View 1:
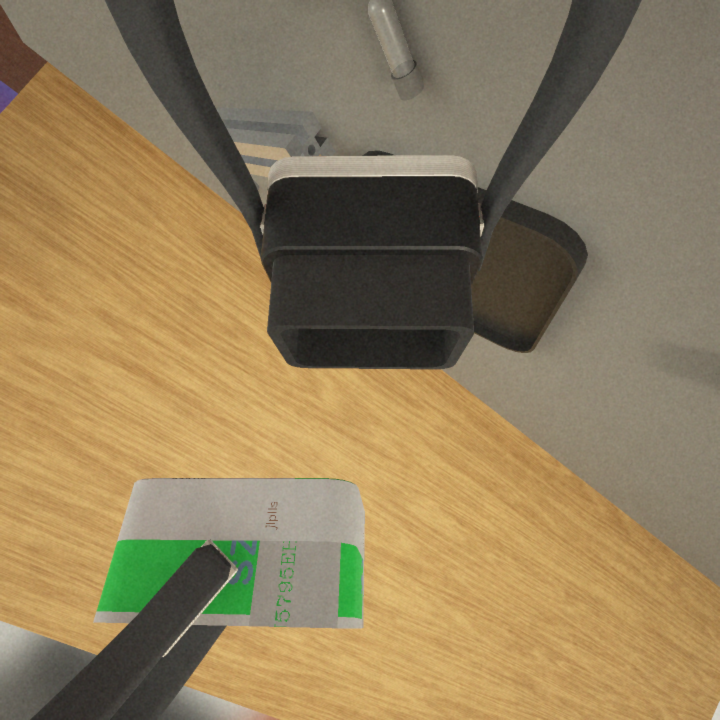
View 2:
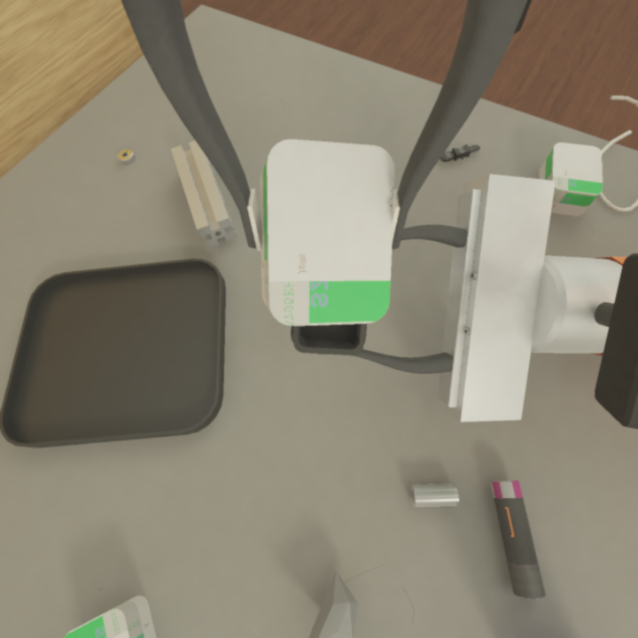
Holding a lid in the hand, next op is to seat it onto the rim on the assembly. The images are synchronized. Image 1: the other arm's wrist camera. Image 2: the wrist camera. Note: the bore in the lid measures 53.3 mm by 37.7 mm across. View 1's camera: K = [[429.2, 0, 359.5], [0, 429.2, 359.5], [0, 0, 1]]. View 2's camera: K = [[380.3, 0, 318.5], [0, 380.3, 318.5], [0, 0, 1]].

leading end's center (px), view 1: (260, 499)
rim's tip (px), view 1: (370, 350)
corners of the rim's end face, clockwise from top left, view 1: (262, 325), (478, 326), (452, 369), (289, 368)
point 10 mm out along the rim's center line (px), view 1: (369, 385)
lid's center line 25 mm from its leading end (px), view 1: (245, 604)
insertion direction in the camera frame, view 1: [0.02, -0.95, 0.30]
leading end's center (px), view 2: (313, 239)
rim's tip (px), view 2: (330, 304)
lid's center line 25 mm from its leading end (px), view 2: (329, 237)
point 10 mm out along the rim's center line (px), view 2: (331, 306)
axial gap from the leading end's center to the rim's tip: 40 mm
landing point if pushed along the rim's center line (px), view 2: (315, 243)
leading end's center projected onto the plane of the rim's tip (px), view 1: (272, 359)
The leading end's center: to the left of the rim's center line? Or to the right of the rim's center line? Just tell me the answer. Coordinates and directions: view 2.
left
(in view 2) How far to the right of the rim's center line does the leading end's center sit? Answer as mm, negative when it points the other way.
-7
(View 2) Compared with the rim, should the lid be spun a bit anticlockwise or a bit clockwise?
clockwise
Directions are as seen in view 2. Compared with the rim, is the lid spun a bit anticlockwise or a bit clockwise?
anticlockwise
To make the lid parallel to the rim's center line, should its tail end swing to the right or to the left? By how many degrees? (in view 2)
left, 14°
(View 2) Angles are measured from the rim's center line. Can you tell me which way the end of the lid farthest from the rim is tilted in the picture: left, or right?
Right
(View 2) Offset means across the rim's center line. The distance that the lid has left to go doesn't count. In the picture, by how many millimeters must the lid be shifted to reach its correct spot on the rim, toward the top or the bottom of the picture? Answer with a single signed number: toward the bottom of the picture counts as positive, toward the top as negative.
+30 mm
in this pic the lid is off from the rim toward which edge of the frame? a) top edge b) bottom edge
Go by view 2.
a
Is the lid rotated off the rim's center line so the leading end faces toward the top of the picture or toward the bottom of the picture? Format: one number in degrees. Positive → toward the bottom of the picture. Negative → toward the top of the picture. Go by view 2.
-1
